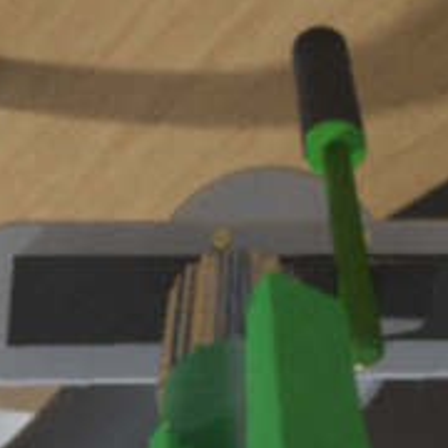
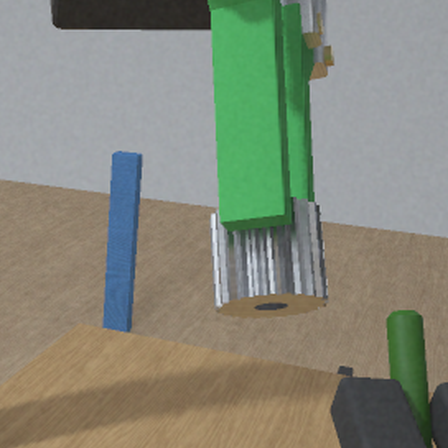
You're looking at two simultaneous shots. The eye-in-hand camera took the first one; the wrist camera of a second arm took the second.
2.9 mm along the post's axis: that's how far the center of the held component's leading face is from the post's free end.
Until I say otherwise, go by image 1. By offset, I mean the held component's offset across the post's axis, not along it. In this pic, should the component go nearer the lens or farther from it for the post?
Farther

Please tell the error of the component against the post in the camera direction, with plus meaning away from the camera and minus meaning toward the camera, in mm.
-13.4 mm

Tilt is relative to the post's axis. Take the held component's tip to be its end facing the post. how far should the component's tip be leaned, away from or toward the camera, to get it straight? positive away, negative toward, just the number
-2°

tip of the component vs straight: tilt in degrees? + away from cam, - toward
+2°

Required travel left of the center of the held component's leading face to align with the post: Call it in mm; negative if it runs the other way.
-17.8

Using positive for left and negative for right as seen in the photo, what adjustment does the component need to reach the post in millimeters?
-17.8 mm
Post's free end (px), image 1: (366, 356)
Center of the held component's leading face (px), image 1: (239, 308)
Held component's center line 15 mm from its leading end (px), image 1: (236, 386)
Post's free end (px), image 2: (403, 311)
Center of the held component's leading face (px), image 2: (271, 306)
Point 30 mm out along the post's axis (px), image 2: (391, 144)
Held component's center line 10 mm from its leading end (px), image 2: (267, 253)
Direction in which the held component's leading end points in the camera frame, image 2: [0.02, 0.97, -0.23]
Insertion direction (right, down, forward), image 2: [-0.01, 0.98, -0.19]
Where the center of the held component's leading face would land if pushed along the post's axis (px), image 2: (271, 322)
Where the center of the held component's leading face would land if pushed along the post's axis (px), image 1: (239, 294)
